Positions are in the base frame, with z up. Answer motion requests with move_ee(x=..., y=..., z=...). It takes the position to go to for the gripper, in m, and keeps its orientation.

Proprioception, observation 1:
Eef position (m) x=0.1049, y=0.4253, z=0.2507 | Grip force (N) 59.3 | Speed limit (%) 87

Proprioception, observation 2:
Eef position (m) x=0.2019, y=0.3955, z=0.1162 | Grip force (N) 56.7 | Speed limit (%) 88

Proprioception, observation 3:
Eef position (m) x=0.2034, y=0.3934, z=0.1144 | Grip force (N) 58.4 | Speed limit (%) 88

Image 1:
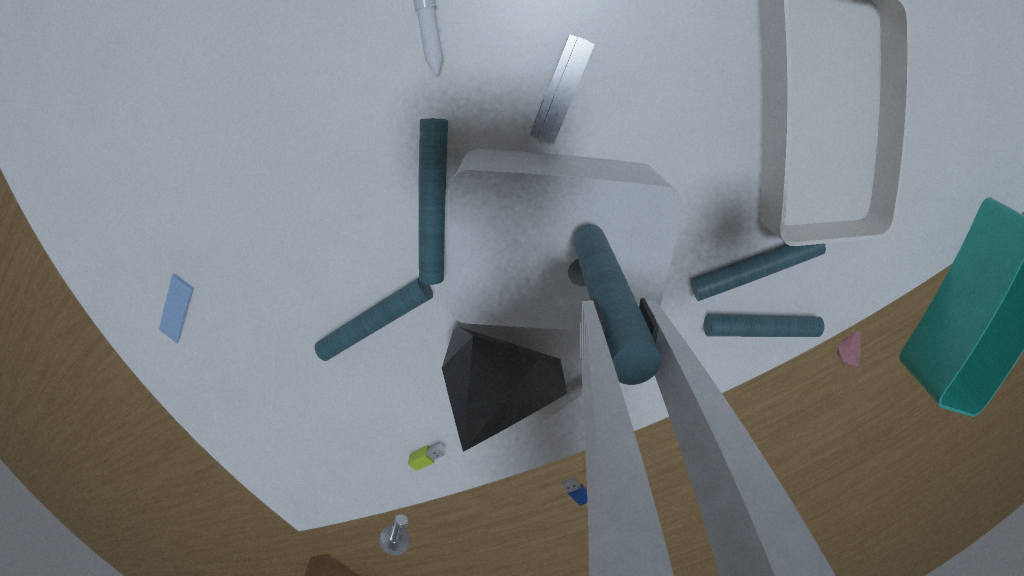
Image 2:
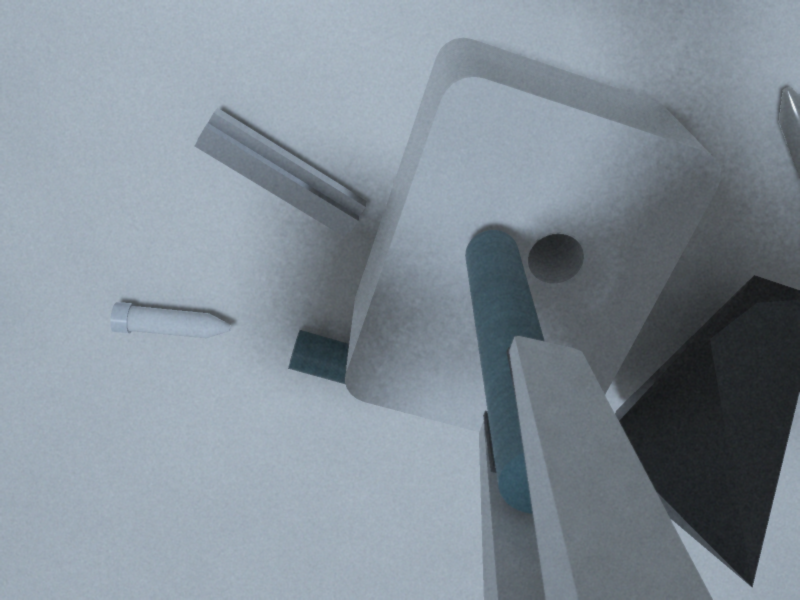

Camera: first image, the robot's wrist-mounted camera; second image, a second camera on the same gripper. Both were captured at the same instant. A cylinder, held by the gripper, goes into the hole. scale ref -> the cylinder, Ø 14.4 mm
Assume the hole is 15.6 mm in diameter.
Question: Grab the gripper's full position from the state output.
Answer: x=0.2034, y=0.3934, z=0.1144

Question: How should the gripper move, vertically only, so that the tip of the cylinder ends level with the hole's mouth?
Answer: move_ee(x=0.2034, y=0.3934, z=0.1084)

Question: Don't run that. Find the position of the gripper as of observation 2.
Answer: x=0.2019, y=0.3955, z=0.1162

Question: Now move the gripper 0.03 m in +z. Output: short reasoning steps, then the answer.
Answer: Now at x=0.2034, y=0.3934, z=0.1144
Move by x=0.0000, y=0.0000, z=0.0300
x: 0.2034 + 0.0000 = 0.2034
y: 0.3934 + 0.0000 = 0.3934
z: 0.1144 + 0.0300 = 0.1444
Answer: move_ee(x=0.2034, y=0.3934, z=0.1444)
